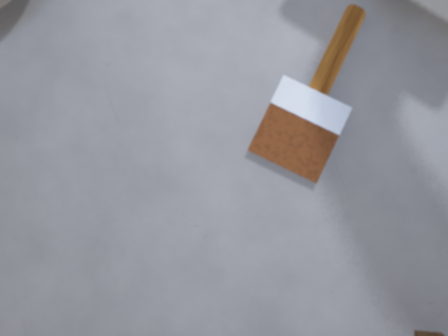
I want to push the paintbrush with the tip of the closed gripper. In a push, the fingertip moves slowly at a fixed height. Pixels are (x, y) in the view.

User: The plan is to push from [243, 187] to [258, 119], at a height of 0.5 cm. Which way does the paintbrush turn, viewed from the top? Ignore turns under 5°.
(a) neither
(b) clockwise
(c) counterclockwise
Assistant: b
